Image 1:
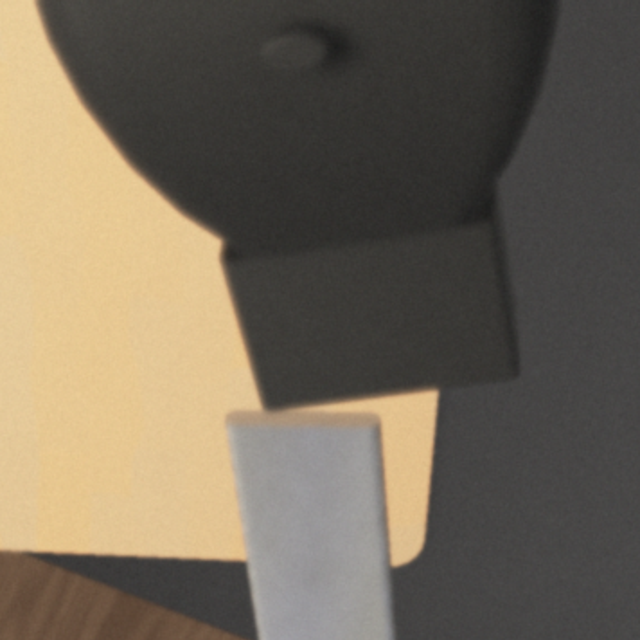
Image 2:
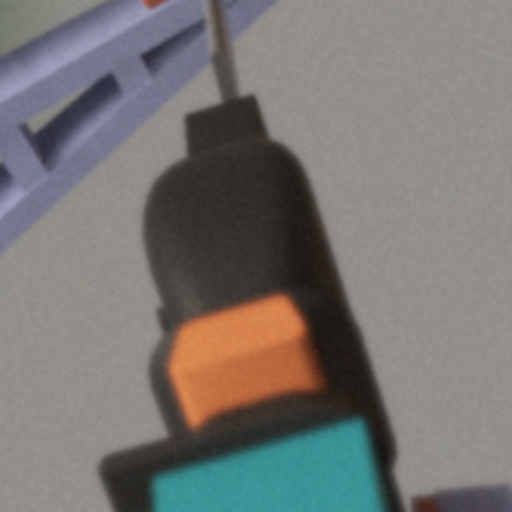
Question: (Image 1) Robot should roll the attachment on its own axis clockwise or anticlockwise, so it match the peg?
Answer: clockwise

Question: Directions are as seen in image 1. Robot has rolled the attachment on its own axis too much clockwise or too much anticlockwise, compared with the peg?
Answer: anticlockwise

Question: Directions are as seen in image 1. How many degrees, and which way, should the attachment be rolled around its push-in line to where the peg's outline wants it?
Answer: 4° clockwise.

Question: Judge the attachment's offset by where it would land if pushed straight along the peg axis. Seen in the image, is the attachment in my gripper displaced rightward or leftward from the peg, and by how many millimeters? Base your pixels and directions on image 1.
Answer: Rightward, 4.5 mm

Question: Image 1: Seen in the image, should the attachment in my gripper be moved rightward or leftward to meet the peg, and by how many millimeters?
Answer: Leftward, 4.5 mm

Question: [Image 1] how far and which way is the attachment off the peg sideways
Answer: 4.5 mm right

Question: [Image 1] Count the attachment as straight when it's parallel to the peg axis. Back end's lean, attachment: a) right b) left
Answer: b

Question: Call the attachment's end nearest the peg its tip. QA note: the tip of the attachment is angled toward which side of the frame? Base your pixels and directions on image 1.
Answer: Right

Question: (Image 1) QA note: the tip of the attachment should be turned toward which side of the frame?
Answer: Left

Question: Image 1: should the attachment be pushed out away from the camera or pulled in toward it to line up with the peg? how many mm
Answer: pushed out away from the camera, 1.0 mm

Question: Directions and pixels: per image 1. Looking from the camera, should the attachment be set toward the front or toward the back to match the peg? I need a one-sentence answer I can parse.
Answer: It should be set toward the back.
